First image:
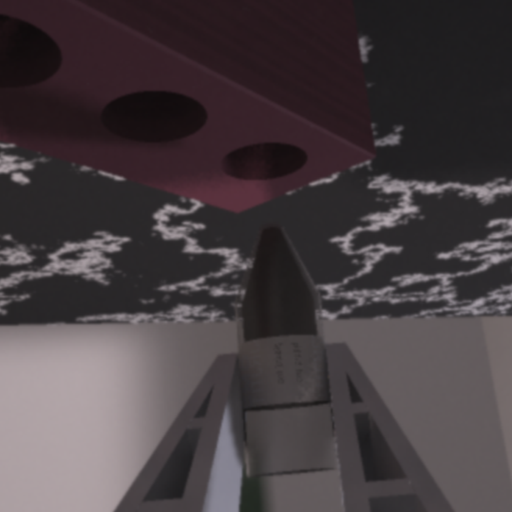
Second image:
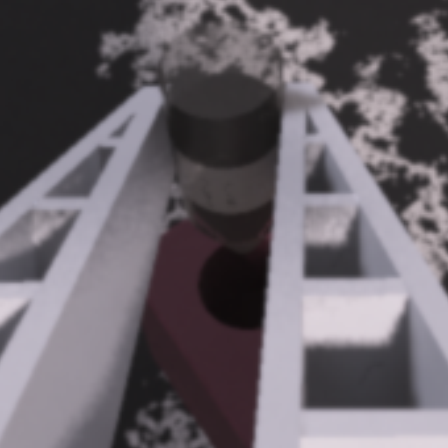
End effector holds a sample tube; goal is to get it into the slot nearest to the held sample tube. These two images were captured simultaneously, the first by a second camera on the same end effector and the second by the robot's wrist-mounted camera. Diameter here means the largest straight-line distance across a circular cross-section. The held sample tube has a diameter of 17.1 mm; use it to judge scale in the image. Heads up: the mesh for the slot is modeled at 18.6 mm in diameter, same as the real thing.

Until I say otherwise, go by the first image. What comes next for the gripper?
It's lined up and straight, so slide it straight in.
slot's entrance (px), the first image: (263, 162)
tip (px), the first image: (270, 226)
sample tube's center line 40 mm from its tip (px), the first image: (288, 426)
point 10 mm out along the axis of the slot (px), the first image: (268, 207)
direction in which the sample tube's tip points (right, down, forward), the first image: [-0.09, -0.96, 0.27]
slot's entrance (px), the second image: (249, 282)
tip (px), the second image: (243, 242)
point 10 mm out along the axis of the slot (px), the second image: (245, 255)
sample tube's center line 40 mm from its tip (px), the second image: (224, 103)
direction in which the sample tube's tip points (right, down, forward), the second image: [0.06, 0.61, 0.79]
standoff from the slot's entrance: 14 mm
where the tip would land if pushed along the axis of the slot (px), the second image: (249, 281)
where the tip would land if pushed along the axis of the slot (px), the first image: (264, 162)
